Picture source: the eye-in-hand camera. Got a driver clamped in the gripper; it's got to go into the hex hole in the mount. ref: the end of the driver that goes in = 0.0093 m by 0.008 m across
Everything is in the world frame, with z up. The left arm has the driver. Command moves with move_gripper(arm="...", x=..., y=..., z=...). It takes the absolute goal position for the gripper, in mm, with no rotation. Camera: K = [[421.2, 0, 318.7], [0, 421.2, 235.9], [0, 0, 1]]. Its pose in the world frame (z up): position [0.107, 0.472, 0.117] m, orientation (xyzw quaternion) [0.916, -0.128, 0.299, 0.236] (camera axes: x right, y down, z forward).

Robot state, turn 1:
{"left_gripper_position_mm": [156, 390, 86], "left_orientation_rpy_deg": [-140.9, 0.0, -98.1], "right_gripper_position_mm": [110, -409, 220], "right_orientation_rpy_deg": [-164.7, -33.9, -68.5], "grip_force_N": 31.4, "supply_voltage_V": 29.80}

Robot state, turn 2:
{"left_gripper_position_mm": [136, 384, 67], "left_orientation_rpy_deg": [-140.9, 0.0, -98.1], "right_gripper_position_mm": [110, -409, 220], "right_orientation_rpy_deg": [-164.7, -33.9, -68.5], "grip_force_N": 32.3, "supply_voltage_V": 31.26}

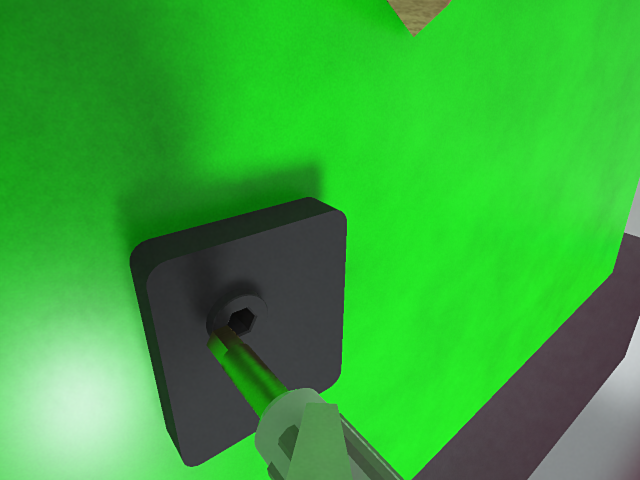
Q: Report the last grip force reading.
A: 32.3 N
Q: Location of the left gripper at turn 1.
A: [156, 390, 86]
